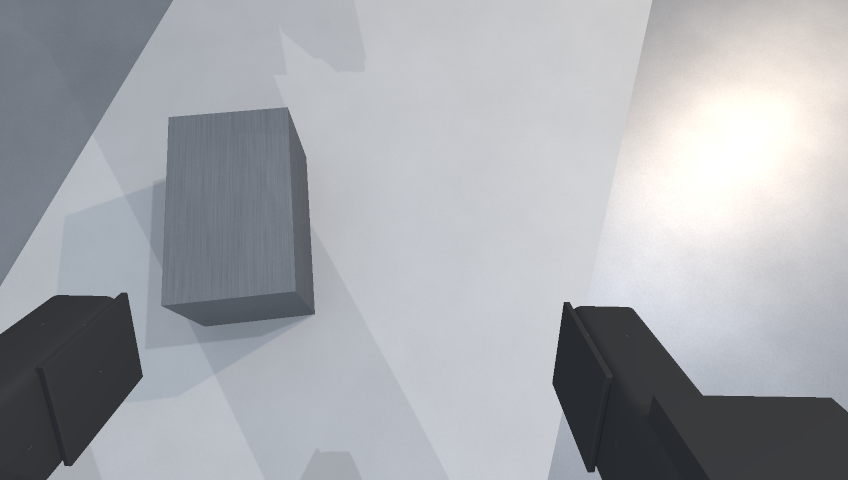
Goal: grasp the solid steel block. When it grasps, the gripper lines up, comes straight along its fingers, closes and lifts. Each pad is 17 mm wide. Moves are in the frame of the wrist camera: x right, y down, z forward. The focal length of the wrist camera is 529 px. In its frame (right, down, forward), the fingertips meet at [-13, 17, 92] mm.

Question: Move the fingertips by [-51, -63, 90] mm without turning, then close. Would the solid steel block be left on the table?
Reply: Yes.

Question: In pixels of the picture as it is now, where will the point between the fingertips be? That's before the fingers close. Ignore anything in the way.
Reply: [238, 106]

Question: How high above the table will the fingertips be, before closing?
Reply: 42 mm

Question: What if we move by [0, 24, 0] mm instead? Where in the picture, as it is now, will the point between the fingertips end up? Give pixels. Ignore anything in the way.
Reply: [349, 475]

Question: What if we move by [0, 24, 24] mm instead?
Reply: [364, 429]
